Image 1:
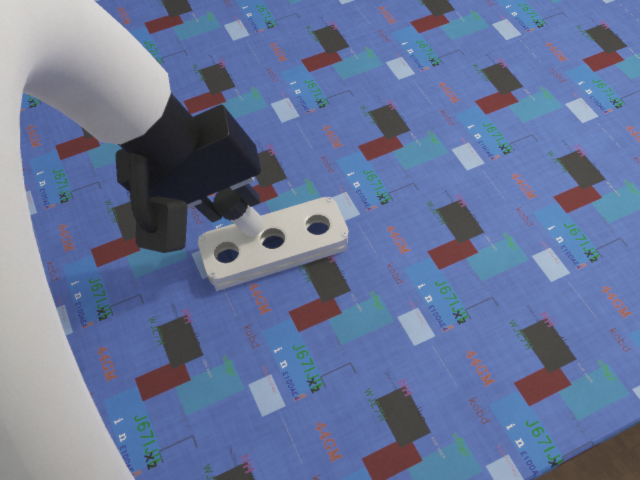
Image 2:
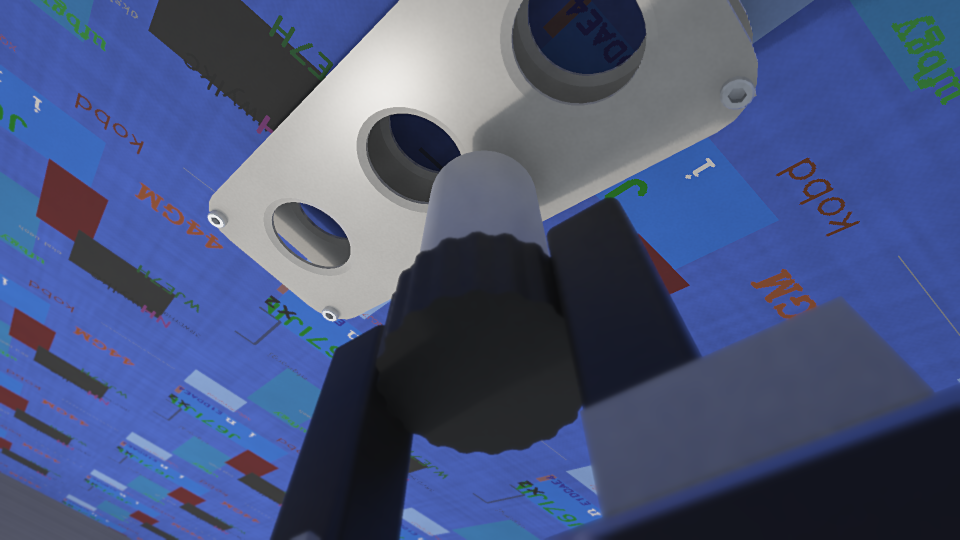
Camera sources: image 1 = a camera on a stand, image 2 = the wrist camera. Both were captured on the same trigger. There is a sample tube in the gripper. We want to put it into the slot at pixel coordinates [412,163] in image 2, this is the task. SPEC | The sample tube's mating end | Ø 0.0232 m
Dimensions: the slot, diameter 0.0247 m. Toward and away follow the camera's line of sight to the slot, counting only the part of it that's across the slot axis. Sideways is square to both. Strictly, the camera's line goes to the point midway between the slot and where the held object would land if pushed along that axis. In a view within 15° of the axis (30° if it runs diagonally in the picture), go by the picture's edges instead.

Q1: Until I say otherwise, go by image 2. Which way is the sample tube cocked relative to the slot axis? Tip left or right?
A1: Left

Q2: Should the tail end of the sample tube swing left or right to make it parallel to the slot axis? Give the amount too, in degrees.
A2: Left, 9 degrees

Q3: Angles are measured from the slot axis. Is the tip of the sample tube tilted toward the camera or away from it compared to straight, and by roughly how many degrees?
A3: Away from the camera, 18°

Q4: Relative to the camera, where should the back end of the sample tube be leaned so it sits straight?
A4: Away from the camera
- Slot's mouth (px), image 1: [272, 237]
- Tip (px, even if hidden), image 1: [254, 226]
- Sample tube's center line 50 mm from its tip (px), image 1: [230, 202]
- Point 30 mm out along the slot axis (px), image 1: [269, 220]
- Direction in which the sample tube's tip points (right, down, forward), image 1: [0.35, 0.42, 0.84]
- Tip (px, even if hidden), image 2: [483, 199]
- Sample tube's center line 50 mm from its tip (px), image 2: [485, 346]
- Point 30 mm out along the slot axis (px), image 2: [358, 244]
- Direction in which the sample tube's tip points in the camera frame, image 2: [0.00, -0.53, 0.85]
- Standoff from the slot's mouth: 8 mm
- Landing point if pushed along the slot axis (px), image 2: [492, 179]
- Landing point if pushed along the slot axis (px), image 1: [255, 230]

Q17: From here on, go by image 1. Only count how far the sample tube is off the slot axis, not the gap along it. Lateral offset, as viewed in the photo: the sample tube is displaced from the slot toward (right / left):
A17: Left

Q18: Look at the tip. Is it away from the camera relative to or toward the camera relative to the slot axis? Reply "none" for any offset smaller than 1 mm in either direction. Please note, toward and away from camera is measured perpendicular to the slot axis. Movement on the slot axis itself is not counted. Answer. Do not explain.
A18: Away

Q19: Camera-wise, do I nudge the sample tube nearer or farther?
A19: nearer
